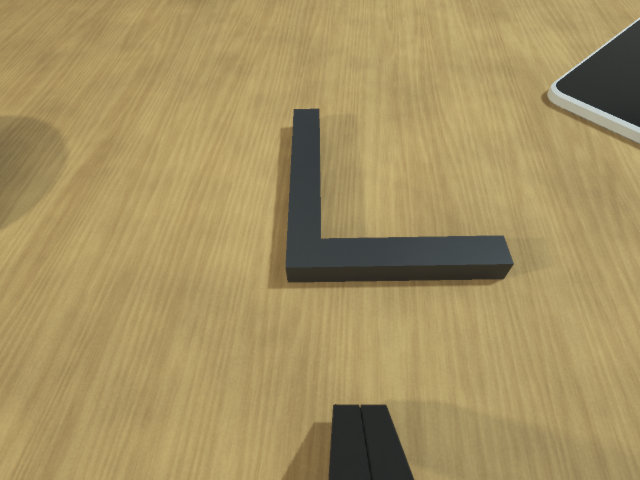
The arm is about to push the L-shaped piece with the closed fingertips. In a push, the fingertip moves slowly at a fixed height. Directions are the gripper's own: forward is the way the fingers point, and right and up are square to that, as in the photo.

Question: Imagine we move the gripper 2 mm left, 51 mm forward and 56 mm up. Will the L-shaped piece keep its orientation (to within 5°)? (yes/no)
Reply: yes
